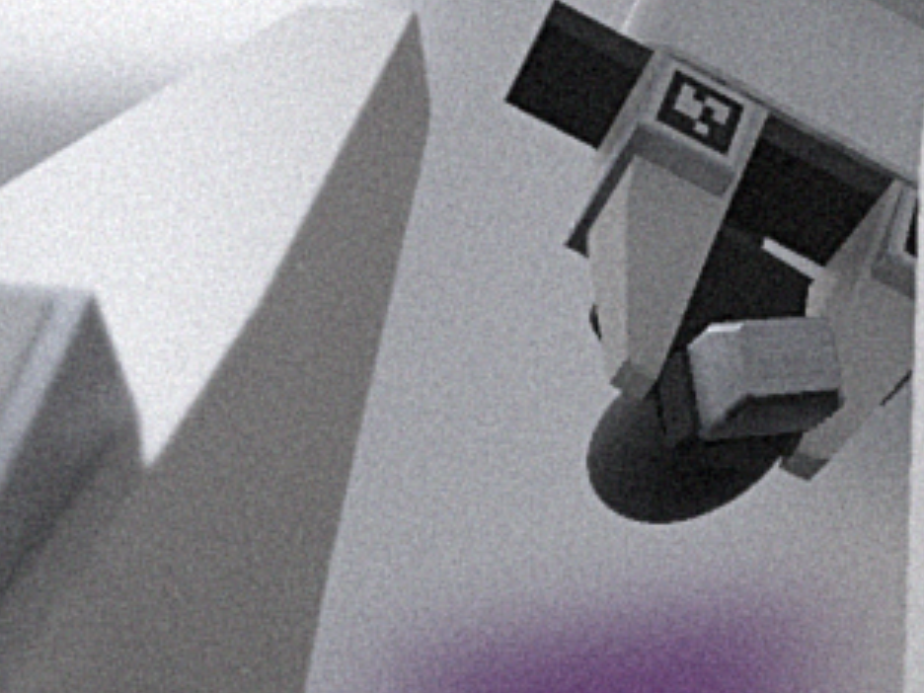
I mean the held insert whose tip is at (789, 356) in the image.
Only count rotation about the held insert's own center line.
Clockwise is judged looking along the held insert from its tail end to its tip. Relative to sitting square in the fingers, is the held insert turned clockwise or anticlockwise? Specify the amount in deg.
clockwise, 32°
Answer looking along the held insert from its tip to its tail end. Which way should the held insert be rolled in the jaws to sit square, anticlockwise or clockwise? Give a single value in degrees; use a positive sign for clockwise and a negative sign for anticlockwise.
+32
